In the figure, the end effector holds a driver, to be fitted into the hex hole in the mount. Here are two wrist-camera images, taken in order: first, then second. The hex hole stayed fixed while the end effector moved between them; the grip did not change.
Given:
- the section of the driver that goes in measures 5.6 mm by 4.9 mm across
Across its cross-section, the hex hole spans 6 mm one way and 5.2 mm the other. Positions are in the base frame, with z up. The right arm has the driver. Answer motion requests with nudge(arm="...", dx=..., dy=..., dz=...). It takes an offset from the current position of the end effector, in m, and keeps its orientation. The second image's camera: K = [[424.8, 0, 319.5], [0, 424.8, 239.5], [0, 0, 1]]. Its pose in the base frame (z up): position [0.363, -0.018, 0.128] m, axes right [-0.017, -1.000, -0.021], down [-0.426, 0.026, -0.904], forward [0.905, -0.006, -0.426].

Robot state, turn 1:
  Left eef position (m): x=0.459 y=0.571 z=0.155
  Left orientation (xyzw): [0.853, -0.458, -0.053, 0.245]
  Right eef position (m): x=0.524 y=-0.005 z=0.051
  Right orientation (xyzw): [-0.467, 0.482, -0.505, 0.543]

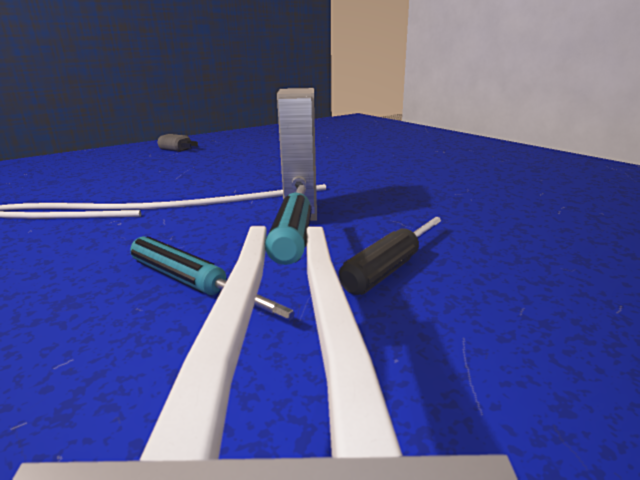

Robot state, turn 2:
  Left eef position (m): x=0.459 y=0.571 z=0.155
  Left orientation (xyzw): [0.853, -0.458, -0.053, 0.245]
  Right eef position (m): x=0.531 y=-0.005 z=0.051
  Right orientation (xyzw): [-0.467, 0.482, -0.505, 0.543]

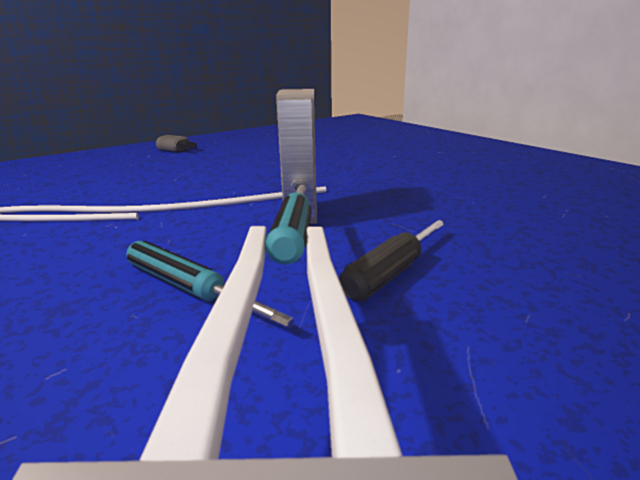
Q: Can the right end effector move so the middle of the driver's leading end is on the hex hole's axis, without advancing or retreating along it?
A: nudge(arm="right", dx=0.000, dy=0.002, dz=-0.001)
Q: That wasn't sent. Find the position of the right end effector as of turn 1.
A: x=0.524 y=-0.005 z=0.051
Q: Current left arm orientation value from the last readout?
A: [0.853, -0.458, -0.053, 0.245]
